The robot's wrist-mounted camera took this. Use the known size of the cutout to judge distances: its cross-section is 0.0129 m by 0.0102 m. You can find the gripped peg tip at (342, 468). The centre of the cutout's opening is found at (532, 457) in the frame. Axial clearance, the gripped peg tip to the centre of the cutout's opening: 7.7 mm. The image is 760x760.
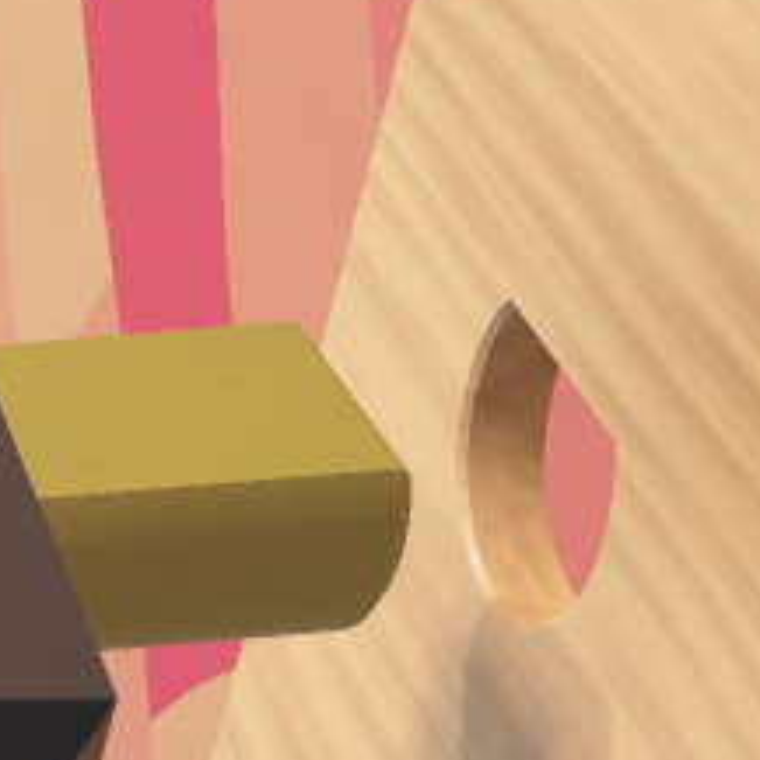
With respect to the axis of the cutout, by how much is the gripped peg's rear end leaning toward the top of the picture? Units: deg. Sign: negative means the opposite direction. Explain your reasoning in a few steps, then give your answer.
Leading end at (342, 468)
10 mm back along its center line: (89, 489)
If it were straight, that would be at (83, 468)
The difference has a component of 20.8 px toward the bottom of the picture
At about 26.0 px/mm, that's 20.8 / 26.0 = 0.8 mm
Its rear end leans asin(0.8 / 10) = 5° that way, so its leading end points toward the top of the picture
Answer: -5
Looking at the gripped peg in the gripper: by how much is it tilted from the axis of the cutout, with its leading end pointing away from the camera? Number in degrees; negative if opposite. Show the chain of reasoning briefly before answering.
If it were straight, the gripped peg would be seen about 68° from end-on
It's seen about 65° from end-on
Its rear end leans 68 - 65 = 3° nearer to the camera, so its leading end points further from the camera
Answer: +3
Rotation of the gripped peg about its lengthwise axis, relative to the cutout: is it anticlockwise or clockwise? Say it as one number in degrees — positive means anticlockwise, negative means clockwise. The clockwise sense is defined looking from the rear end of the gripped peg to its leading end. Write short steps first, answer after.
Across its leading end, its midline runs from (319, 557) to (366, 375)
Matched to the cutout, that would run from (321, 559) to (364, 373)
So it's rolled about 2° clockwise
Answer: -2
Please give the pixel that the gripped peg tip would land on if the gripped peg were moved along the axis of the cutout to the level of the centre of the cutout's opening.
(541, 468)
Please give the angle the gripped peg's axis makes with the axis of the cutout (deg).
6°
